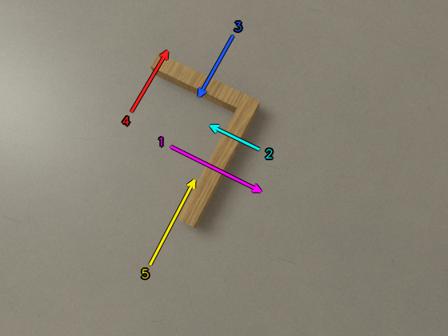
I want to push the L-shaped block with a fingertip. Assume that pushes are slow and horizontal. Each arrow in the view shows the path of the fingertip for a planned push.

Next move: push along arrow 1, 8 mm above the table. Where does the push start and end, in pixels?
From (171, 146) to (260, 190)

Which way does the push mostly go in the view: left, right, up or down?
right

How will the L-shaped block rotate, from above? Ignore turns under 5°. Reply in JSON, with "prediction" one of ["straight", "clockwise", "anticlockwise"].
{"prediction": "anticlockwise"}
